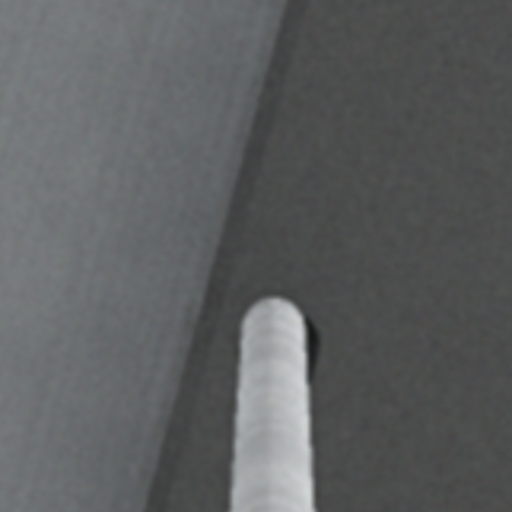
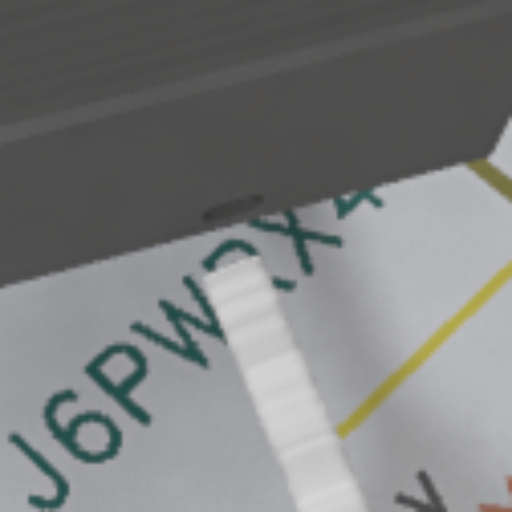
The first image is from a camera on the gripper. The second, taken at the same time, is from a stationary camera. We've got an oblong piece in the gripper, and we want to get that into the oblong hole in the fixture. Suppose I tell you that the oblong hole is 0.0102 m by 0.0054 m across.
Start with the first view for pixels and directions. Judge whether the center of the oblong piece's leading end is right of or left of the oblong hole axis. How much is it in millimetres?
Left, 0.7 mm

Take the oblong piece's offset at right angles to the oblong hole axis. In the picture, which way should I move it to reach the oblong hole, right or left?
right

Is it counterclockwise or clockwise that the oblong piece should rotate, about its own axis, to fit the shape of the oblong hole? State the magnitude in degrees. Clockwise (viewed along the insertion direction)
Clockwise, 17 degrees

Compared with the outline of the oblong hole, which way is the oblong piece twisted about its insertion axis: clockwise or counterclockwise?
It's twisted counterclockwise.

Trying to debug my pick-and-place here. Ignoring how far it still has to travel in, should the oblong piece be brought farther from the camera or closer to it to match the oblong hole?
Farther

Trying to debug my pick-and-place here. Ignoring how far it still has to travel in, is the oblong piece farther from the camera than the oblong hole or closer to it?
Closer
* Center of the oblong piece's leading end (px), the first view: (273, 358)
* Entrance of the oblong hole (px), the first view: (281, 371)
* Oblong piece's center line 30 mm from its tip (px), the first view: (273, 493)
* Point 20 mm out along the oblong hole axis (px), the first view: (283, 451)
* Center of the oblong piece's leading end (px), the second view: (232, 269)
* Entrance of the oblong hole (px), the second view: (232, 208)
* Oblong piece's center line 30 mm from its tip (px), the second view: (305, 441)
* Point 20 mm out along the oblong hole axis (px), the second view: (280, 319)
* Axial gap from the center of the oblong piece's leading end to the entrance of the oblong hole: 9.2 mm
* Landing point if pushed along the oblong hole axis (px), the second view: (210, 218)
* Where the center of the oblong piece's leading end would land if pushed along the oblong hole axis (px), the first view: (273, 327)
